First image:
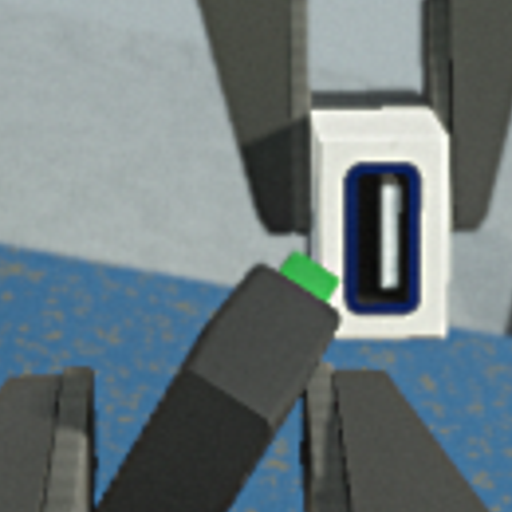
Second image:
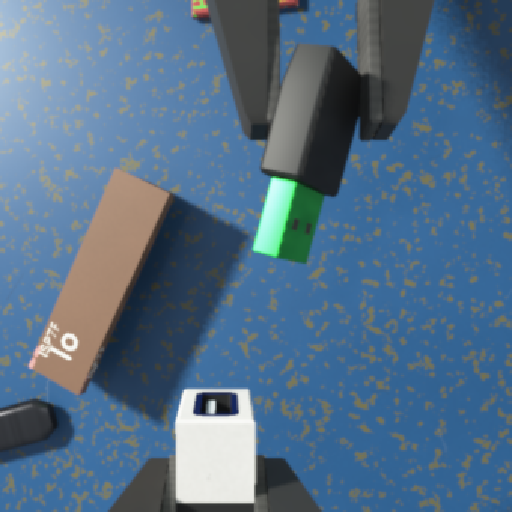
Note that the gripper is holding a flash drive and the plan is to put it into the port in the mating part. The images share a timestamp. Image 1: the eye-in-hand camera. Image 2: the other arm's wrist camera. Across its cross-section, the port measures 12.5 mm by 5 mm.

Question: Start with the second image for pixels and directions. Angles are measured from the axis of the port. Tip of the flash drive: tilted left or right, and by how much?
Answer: Left by 14°

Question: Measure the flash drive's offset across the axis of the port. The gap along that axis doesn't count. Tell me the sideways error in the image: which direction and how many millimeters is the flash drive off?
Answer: Right, 10.5 mm
